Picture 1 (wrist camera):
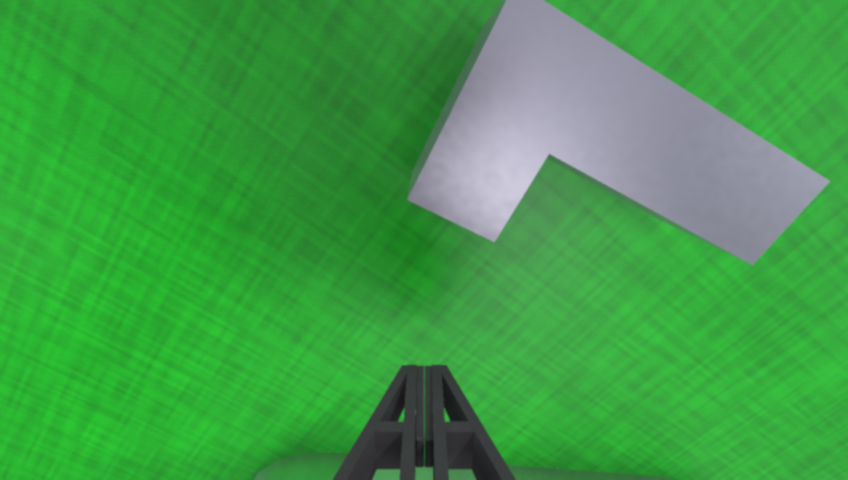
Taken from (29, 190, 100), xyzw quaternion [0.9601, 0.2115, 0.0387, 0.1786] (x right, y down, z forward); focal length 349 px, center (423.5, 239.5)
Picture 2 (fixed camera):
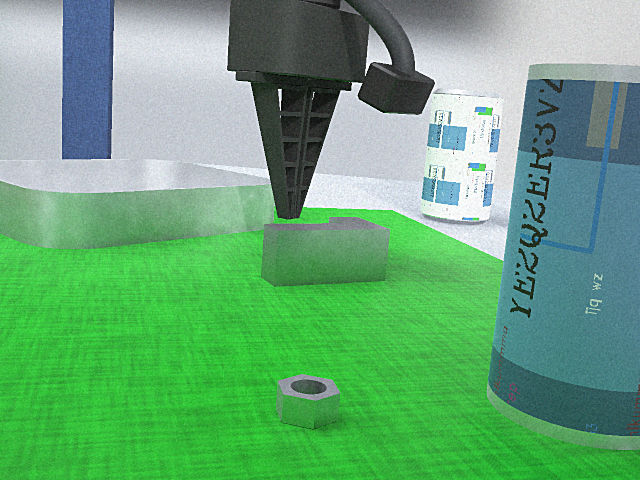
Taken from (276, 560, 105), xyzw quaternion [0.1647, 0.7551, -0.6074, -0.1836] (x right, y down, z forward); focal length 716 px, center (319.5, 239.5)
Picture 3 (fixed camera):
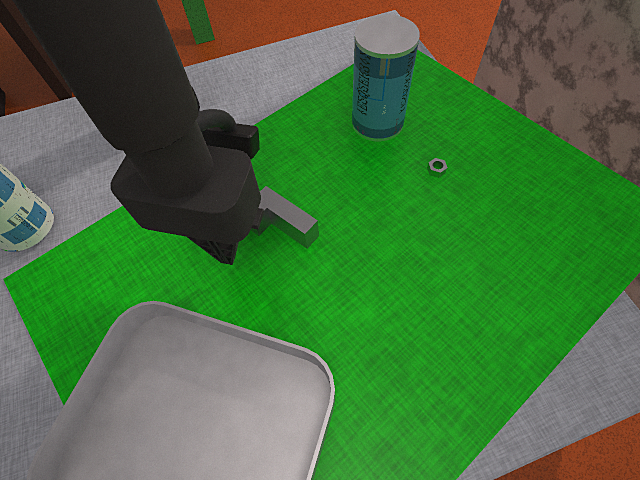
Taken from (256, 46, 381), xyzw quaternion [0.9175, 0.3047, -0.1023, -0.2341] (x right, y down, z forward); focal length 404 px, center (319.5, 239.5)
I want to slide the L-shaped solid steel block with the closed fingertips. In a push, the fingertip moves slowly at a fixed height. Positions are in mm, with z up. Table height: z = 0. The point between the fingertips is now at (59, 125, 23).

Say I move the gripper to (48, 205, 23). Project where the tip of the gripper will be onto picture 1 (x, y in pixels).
(541, 75)

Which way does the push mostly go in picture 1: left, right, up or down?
up

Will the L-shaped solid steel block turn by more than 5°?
Yes

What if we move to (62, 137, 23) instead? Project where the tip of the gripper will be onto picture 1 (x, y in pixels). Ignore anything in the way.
(452, 351)

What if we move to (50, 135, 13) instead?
(410, 318)
